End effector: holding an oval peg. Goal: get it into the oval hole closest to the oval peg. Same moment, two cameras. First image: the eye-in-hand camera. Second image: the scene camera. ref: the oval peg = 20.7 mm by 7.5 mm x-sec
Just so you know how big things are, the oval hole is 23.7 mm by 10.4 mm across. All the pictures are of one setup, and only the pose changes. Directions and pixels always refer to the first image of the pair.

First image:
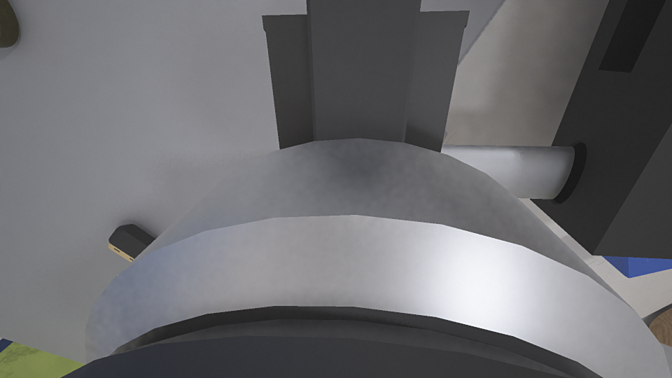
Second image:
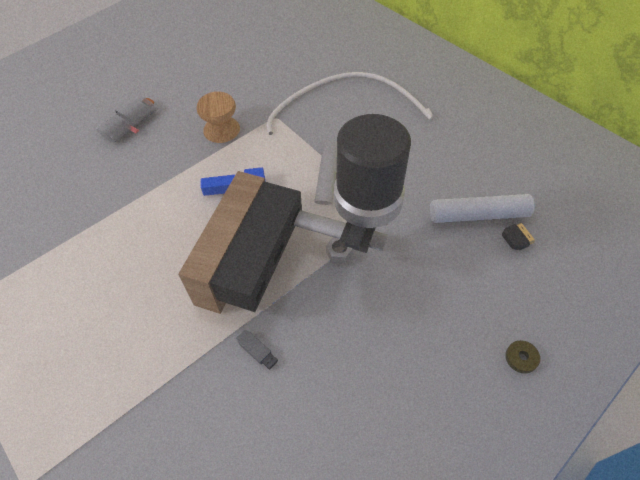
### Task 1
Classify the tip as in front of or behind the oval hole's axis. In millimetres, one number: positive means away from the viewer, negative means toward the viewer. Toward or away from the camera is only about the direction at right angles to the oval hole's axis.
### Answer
0.0
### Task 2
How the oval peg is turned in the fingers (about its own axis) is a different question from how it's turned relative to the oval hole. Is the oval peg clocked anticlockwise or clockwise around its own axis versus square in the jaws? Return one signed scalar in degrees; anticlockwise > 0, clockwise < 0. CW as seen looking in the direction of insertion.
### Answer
0
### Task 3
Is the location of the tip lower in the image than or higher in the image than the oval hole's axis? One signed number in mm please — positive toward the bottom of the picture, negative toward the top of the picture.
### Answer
0.0
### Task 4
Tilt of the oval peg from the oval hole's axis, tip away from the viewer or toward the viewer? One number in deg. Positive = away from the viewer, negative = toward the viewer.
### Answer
0

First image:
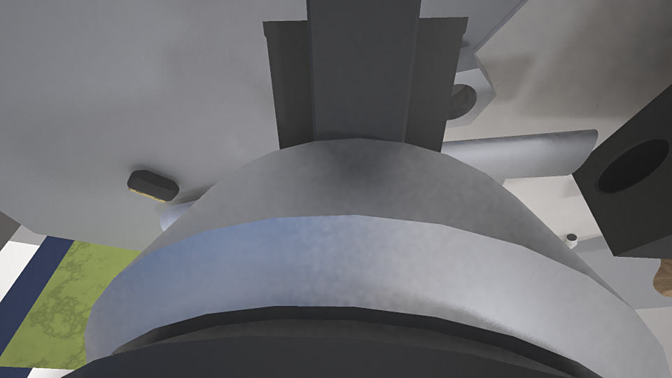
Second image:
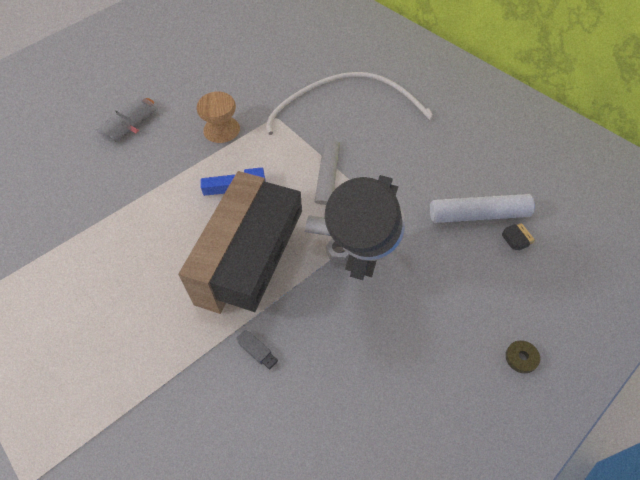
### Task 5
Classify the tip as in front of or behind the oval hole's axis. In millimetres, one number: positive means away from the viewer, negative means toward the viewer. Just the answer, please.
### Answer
3.1
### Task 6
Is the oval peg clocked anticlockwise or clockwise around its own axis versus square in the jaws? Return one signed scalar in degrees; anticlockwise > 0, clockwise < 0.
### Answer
-26
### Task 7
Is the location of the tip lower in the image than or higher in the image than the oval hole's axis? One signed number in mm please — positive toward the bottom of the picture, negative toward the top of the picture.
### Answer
-4.1
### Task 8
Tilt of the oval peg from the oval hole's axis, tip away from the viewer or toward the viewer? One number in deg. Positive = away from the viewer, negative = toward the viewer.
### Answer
-7

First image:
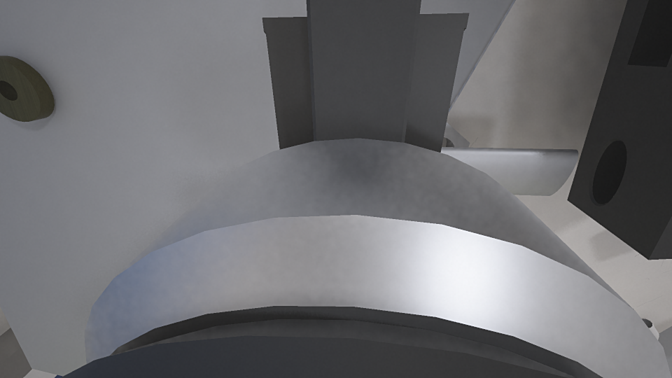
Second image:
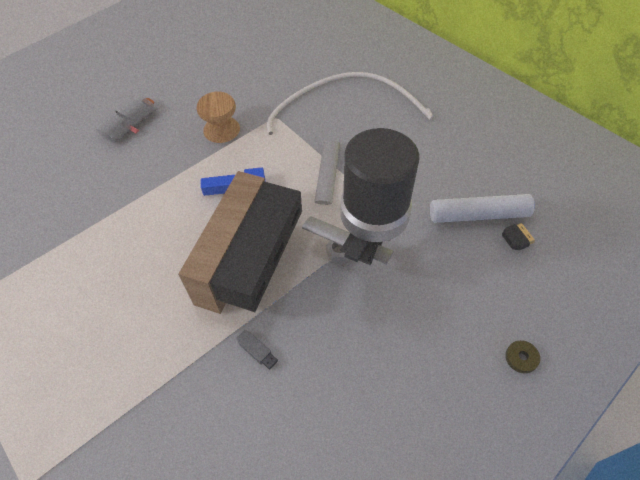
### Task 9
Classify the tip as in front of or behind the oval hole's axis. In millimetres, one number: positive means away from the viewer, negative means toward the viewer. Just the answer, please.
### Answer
3.1
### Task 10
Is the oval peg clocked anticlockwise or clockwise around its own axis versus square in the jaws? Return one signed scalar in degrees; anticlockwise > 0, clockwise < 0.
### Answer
-13
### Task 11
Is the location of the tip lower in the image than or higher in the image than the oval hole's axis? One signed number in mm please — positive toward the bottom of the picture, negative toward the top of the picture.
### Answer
-1.5
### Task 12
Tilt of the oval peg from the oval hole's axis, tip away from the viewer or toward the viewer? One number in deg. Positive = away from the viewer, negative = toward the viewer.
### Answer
4

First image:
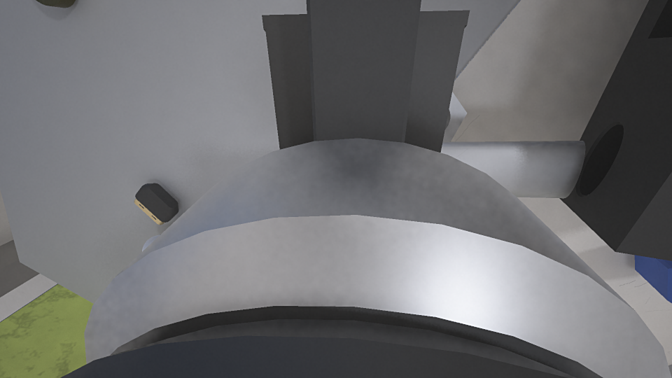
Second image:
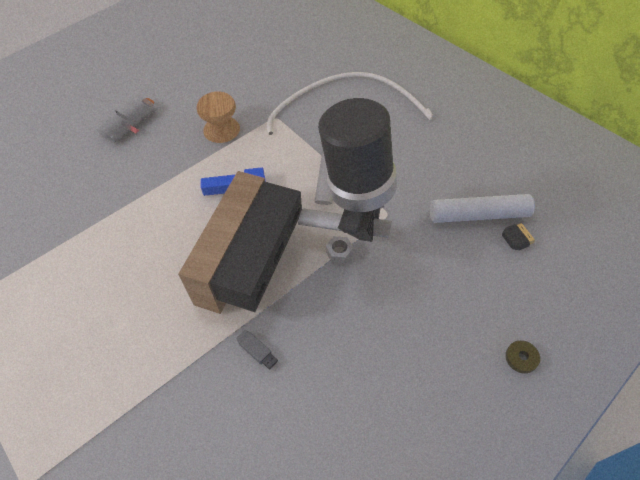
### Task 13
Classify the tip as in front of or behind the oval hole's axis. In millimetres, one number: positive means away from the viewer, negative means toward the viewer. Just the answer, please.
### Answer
4.5
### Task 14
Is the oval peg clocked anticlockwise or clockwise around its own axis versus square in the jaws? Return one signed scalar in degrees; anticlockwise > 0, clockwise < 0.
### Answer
3
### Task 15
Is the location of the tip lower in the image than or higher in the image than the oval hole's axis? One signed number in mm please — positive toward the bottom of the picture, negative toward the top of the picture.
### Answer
3.8
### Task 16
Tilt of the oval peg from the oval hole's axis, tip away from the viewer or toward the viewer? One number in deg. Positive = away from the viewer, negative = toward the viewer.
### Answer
3
